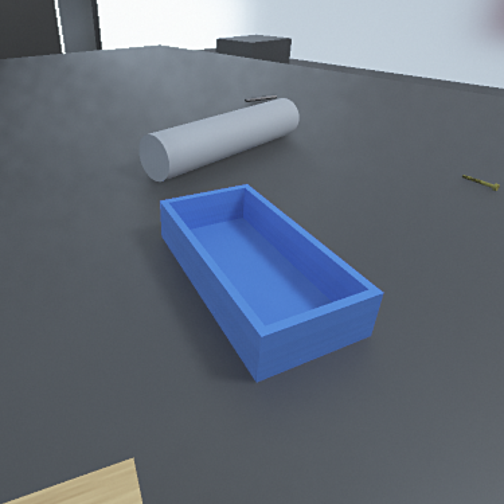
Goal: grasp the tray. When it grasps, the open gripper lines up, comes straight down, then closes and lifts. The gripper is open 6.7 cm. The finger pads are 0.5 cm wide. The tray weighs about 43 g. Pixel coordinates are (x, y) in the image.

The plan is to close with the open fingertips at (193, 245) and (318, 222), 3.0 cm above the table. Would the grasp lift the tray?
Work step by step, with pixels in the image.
Way in: clear.
Between the pads: nothing. They close 0.5 cm short of it.
Answer: No.
